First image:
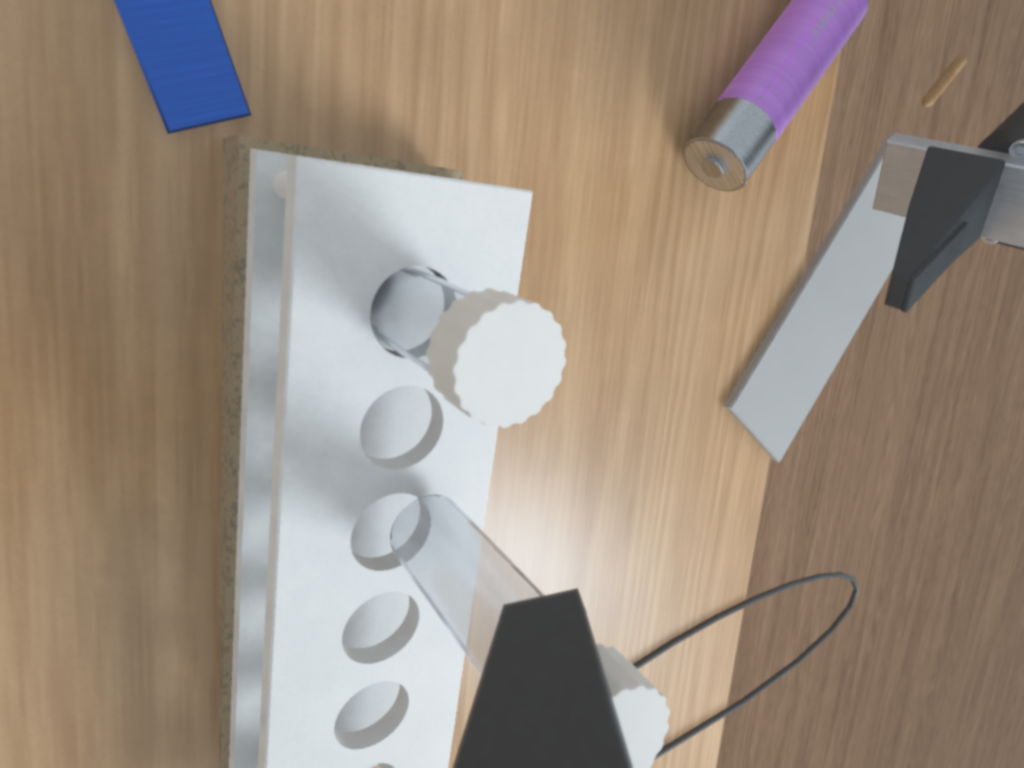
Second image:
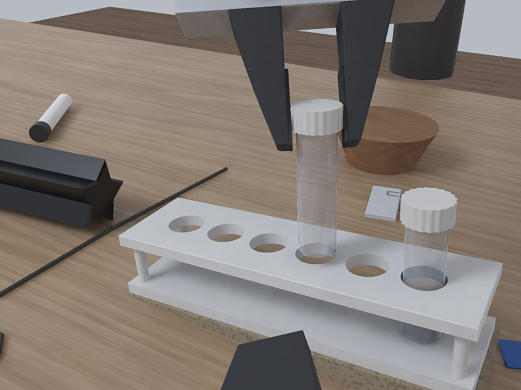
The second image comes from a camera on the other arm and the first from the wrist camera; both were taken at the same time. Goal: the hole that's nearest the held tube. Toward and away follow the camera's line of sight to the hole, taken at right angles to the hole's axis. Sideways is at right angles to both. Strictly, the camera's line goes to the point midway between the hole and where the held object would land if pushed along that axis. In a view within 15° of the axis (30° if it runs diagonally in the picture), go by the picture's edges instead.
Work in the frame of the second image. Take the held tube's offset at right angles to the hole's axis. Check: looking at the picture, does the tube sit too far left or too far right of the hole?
Too far right

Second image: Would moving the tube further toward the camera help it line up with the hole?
No

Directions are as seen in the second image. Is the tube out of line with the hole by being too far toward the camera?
Yes

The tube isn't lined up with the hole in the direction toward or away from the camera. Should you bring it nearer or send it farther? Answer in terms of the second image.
Farther

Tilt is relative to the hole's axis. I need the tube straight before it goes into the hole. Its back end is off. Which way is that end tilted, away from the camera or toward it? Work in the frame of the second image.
Away from the camera.

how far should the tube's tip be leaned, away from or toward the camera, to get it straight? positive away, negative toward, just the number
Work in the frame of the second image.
+2°

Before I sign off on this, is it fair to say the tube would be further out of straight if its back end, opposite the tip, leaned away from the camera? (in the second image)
Yes
